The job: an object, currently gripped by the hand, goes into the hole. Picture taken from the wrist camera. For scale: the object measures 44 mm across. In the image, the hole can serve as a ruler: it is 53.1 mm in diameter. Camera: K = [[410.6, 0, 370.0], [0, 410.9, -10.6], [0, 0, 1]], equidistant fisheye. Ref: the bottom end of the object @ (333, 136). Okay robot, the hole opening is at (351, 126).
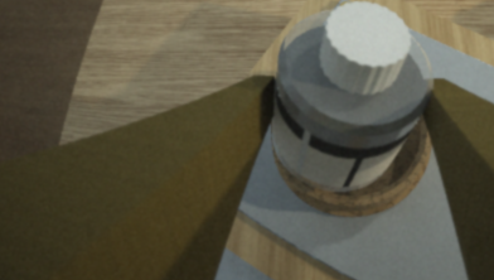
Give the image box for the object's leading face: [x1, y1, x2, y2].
[277, 90, 388, 188]
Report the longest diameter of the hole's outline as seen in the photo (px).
140
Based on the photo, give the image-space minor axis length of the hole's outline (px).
129
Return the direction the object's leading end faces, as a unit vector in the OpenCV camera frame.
[-0.23, 0.74, 0.64]
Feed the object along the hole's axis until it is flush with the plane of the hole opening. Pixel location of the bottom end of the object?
(334, 141)
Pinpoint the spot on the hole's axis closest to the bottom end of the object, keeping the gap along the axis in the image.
(351, 120)
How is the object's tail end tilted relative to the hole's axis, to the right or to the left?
right
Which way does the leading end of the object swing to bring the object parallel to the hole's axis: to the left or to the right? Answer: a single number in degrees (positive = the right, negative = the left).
12
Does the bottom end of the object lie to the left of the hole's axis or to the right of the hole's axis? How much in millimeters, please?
6.7 mm left
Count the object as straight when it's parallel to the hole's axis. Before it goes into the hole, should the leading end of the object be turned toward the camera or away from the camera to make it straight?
away
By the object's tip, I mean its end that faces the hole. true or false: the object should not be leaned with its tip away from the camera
false
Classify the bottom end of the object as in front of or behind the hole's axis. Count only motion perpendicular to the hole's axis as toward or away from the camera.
in front
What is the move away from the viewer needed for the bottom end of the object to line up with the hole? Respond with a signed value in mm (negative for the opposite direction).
5.7
